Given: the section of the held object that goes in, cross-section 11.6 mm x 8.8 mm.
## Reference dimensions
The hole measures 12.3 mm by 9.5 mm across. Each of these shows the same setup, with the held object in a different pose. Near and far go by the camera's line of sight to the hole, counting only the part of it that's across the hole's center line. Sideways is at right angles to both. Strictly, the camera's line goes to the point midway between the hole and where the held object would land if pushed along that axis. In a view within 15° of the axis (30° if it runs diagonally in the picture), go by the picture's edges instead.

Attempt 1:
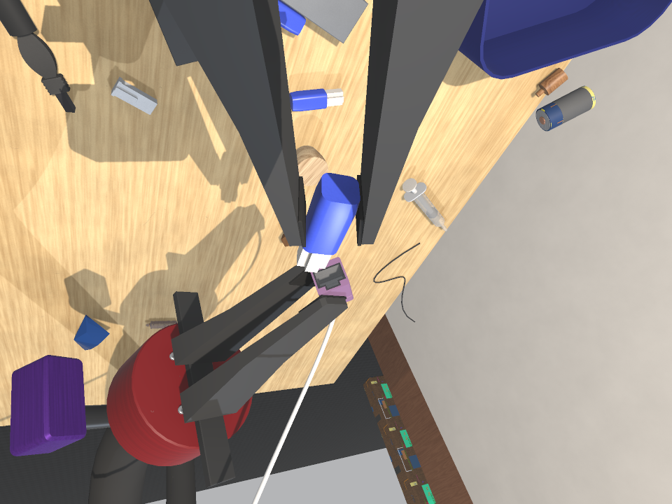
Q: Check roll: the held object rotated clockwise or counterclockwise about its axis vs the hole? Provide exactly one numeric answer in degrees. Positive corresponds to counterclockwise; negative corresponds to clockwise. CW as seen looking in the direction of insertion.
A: -18
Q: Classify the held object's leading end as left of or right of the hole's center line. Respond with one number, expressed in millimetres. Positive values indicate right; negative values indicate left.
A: -5
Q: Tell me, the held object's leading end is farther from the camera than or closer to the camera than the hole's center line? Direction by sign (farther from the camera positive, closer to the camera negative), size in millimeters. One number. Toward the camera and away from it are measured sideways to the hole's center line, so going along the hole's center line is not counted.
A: -2
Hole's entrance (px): (329,275)
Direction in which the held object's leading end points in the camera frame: [-0.27, 0.53, 0.80]

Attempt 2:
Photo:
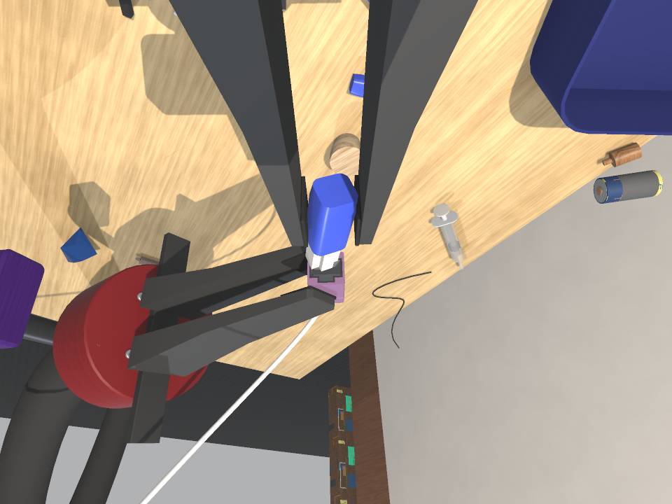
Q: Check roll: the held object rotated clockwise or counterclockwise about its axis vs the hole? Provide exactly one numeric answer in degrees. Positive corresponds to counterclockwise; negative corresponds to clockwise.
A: 22
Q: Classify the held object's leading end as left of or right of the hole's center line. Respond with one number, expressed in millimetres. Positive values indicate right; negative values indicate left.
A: -2
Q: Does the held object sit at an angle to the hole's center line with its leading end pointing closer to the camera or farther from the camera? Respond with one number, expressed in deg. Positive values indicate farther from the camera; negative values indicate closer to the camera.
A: -3
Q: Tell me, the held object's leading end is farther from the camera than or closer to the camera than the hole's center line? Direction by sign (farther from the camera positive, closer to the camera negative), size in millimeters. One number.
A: 2
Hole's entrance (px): (325,268)
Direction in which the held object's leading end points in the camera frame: [-0.13, 0.50, 0.86]

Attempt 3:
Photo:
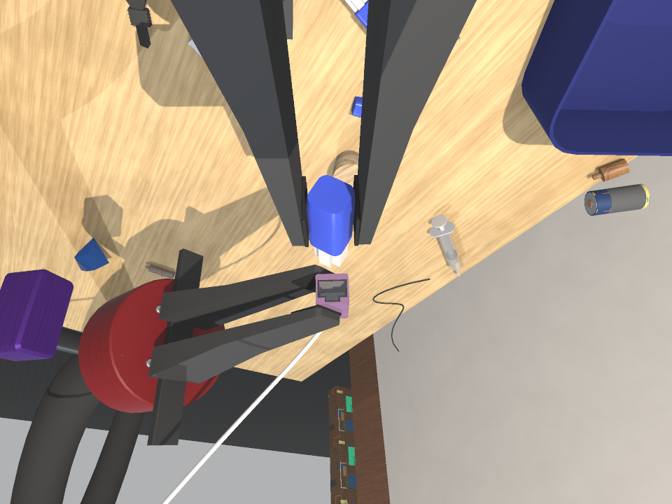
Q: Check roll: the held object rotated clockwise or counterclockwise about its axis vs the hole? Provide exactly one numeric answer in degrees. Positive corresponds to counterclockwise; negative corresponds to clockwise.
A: -31
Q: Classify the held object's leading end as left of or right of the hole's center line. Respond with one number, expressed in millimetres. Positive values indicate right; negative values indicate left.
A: 0
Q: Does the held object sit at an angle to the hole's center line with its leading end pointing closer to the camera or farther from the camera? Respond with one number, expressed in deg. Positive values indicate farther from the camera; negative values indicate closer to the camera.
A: 1
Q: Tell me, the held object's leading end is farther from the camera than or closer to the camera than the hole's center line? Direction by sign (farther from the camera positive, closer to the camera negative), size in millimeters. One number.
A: 5
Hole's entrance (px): (332,288)
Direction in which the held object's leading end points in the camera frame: [-0.01, 0.43, 0.90]

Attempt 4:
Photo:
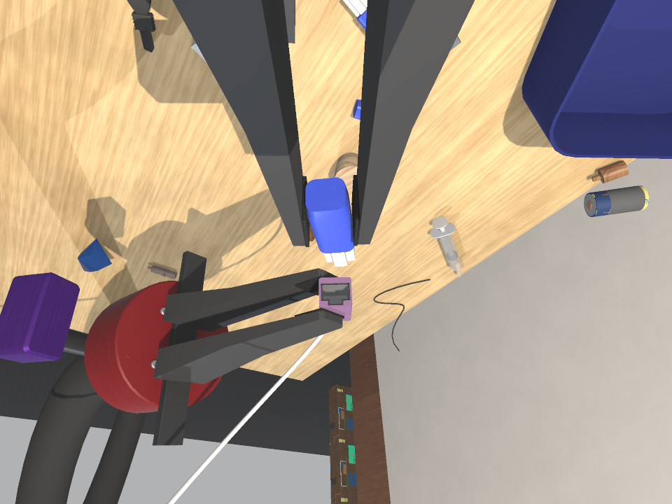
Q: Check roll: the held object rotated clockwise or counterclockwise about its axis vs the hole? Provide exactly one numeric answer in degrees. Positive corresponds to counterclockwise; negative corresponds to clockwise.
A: 0
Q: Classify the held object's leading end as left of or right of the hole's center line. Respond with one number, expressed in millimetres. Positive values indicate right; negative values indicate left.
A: 2
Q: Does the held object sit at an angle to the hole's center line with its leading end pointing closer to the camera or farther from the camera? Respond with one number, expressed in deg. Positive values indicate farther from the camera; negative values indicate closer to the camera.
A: 1
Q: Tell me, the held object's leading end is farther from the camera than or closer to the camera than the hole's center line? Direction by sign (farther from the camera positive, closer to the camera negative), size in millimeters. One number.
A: 5
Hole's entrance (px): (335,291)
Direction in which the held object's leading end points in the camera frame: [0.12, 0.43, 0.89]

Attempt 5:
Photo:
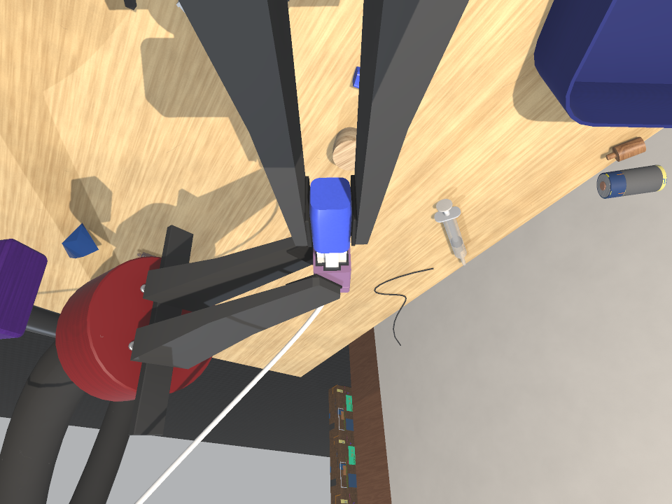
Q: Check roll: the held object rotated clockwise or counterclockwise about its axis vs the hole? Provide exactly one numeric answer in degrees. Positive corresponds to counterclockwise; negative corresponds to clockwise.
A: 0
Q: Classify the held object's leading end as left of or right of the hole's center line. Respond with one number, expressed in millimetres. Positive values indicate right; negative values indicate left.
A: 0
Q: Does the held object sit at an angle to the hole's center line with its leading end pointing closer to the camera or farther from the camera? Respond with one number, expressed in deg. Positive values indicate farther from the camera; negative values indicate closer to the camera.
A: 0
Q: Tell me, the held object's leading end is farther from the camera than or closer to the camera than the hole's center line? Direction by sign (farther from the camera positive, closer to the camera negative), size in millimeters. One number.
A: 0
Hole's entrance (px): (331,256)
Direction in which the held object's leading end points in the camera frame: [0.00, 0.45, 0.89]
